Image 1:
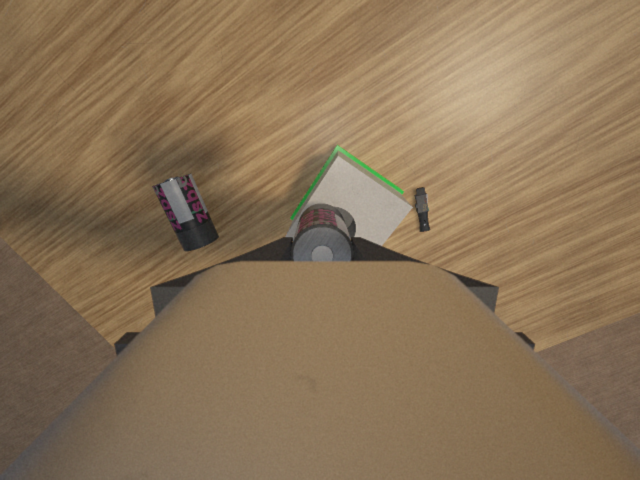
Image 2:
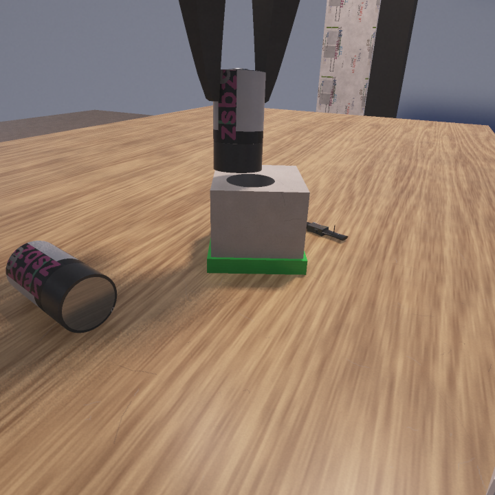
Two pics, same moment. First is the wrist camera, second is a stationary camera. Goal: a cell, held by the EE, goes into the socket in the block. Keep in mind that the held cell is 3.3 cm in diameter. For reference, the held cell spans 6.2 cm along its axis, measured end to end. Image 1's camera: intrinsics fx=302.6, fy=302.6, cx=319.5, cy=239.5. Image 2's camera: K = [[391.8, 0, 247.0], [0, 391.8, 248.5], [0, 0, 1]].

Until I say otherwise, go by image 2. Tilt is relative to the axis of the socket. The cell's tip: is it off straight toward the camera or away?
Toward, by 6°.

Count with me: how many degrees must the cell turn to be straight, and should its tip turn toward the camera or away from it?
6 degrees, away from the camera.

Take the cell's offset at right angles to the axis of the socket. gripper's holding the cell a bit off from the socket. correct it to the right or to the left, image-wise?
to the right

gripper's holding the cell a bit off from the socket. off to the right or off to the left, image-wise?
to the left

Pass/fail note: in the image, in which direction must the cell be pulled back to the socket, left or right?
Right
